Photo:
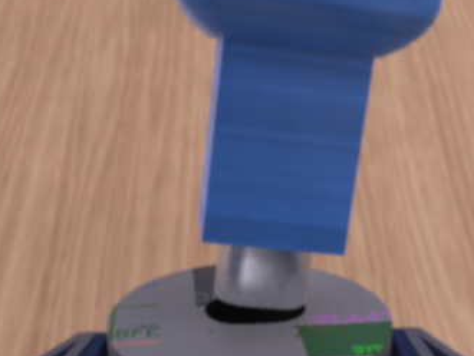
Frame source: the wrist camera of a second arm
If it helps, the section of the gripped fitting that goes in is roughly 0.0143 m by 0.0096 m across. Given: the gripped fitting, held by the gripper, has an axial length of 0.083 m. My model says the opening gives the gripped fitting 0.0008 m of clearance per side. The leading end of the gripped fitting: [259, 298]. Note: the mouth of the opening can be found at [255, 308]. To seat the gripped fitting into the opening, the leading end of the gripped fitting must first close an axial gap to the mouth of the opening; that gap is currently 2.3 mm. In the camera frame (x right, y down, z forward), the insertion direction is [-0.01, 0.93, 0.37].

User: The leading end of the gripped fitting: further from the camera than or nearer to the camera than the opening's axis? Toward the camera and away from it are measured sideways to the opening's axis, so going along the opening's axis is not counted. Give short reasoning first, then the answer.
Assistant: Tip at [259, 298], opening at [255, 308]
Gap along the axis ≈ 2.3 mm
Pushed straight in, it lands at [259, 312]
Its miss has a component of 3.8 px nearer to the camera
Scale that way ≈ 2.73 px/mm
Offset = 3.8 / 2.73 = 1.4 mm
Answer: Nearer
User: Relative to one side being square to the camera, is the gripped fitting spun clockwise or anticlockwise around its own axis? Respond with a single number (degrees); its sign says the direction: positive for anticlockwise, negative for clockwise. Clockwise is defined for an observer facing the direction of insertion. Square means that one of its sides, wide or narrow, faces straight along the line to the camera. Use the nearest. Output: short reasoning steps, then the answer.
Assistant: Across its tip, its midline runs from [216, 295] to [302, 302]
Square to the camera, that would run from [216, 293] to [302, 304]
So it's rolled about 8° anticlockwise
Answer: +8
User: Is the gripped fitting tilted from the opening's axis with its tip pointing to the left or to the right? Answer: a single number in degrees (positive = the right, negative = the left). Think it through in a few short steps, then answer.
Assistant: Tip at [259, 298]
30 mm back along its center line: [284, 101]
If it were straight, that would be at [259, 102]
The difference has a component of 25.9 px to the right
At about 7.03 px/mm, that's 25.9 / 7.03 = 3.7 mm
Its tail end leans asin(3.7 / 30) = 7° that way, so its tip points to the left
Answer: -7
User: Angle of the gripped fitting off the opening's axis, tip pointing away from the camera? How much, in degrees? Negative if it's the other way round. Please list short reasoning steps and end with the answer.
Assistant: If it were straight, the gripped fitting would be seen about 66° from end-on
It's seen about 74° from end-on
Its tail end leans 74 - 66 = 8° further from the camera, so its tip points nearer to the camera
Answer: -8
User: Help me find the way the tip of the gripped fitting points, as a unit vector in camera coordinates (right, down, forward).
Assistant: [-0.13, 0.96, 0.23]
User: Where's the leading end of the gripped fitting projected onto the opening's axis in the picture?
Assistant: [255, 295]
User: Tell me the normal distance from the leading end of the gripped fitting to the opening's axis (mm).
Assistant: 1.6
